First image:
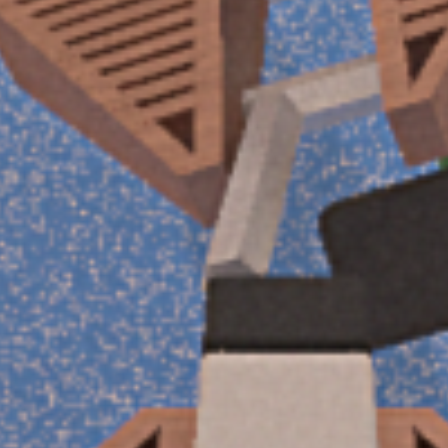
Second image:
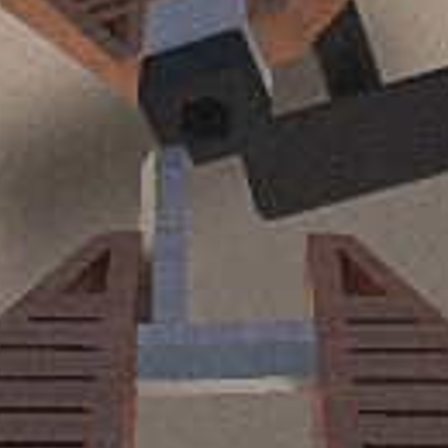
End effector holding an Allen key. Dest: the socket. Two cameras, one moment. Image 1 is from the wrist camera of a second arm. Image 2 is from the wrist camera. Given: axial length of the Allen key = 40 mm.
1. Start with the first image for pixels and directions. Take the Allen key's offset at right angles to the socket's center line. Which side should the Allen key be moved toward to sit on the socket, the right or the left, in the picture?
right
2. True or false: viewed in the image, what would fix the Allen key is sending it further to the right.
True
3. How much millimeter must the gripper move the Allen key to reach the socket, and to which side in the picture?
5 mm to the right
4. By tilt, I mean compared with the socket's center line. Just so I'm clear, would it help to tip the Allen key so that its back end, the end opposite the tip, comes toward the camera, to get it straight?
Yes
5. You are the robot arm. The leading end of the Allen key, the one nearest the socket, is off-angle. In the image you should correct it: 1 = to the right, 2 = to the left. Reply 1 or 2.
1
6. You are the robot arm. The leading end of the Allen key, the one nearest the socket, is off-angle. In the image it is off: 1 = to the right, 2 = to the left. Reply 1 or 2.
2
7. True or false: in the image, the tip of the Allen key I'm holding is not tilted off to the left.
False
